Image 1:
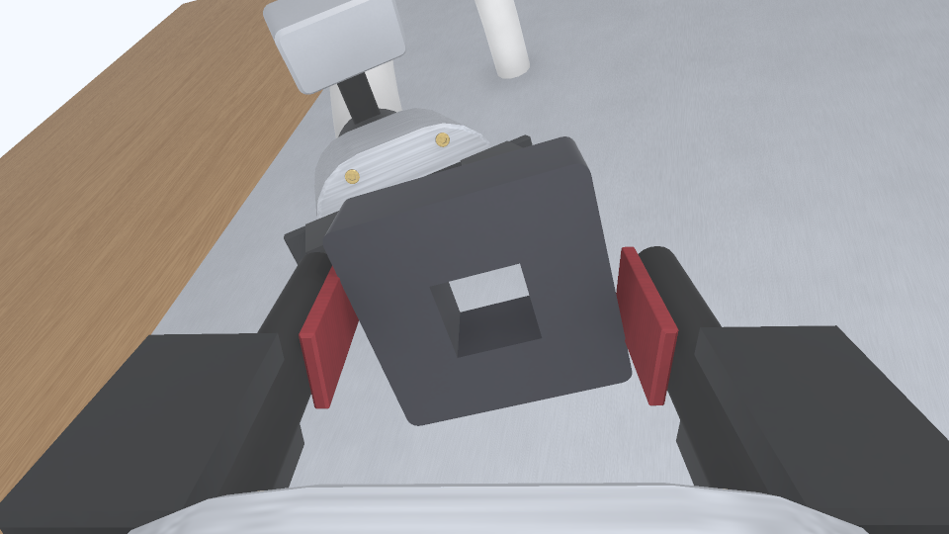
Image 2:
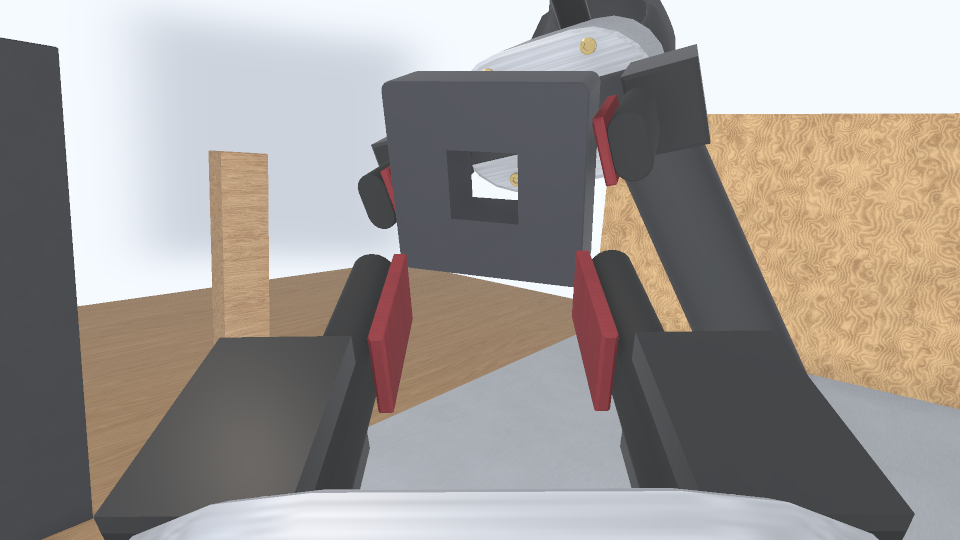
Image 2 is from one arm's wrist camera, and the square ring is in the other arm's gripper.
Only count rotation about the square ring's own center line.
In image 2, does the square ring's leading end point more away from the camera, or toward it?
toward
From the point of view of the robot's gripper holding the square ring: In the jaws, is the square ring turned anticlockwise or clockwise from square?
anticlockwise
